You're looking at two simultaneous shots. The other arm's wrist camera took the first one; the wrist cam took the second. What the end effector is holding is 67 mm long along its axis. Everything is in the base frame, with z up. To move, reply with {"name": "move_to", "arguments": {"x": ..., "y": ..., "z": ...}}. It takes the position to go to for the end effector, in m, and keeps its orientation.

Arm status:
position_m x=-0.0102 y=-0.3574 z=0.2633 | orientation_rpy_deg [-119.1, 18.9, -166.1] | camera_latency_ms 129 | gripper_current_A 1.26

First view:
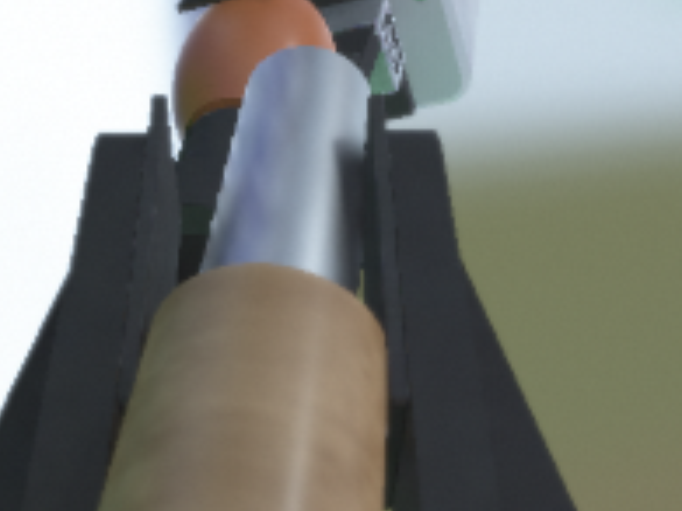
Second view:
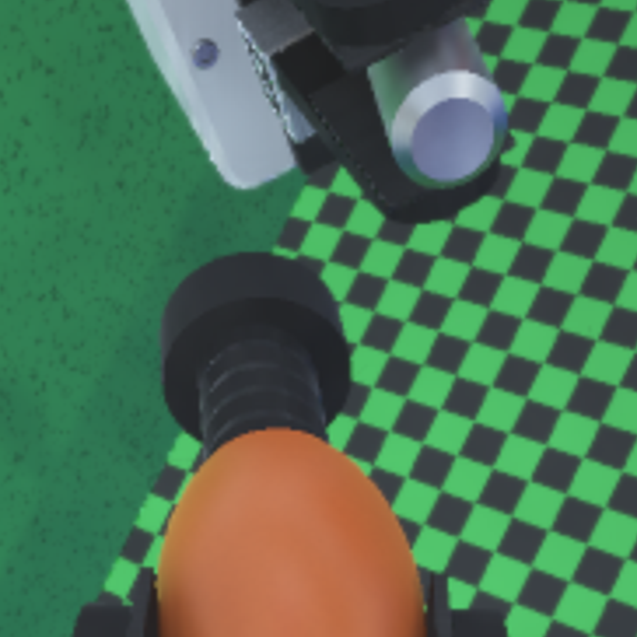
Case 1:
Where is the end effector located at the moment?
x=-0.0102 y=-0.3574 z=0.2633

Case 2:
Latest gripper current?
1.26 A
